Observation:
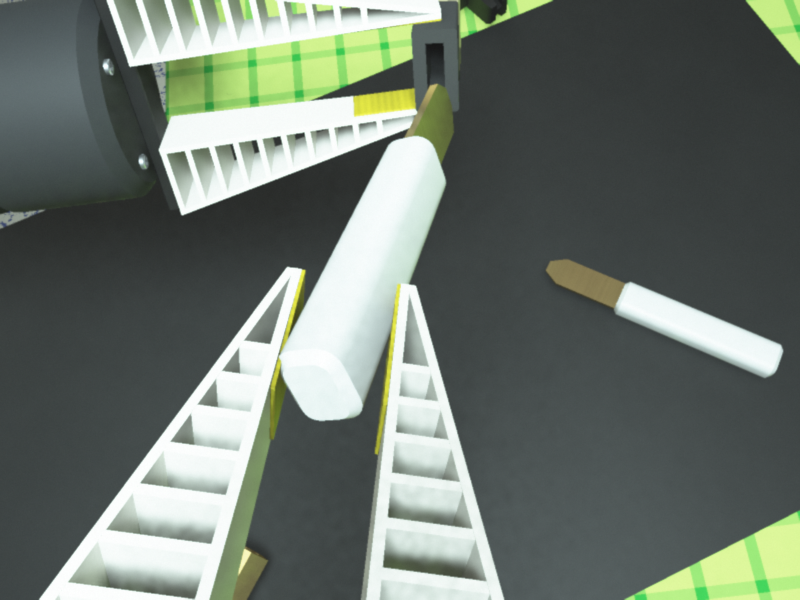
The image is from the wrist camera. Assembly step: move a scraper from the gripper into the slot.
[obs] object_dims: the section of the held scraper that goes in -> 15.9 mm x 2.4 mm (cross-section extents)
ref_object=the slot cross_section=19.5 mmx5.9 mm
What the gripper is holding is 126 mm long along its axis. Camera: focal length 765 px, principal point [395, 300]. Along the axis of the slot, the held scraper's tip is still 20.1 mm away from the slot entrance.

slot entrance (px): [435, 72]
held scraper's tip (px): [447, 97]
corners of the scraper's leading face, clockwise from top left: [442, 88], [446, 88], [452, 106], [448, 107]
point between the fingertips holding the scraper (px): [348, 302]
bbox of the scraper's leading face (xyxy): [442, 88, 452, 107]
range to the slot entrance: 26.2 cm
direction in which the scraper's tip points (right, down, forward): [0.24, -0.63, 0.74]
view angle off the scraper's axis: 27°
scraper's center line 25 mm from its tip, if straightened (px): [445, 136]
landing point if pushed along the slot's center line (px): [448, 70]
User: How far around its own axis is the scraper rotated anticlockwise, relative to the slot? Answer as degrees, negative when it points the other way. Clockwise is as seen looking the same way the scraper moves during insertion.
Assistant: +16
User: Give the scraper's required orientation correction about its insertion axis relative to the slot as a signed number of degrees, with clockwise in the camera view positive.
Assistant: 16°
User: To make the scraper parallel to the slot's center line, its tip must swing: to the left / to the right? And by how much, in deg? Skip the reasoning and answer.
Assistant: left, 10°
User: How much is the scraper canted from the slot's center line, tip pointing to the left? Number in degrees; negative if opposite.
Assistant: -10
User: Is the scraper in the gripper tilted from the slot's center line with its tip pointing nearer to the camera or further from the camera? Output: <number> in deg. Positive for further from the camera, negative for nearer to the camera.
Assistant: 0
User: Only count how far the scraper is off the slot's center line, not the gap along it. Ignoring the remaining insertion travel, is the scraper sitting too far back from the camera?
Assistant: No.
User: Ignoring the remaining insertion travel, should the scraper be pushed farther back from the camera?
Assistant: Yes.
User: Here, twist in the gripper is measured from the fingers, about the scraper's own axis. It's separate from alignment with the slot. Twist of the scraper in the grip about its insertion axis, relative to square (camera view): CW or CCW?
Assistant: CCW
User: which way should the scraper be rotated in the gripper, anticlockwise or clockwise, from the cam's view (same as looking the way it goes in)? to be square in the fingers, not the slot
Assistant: clockwise
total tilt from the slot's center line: 10°
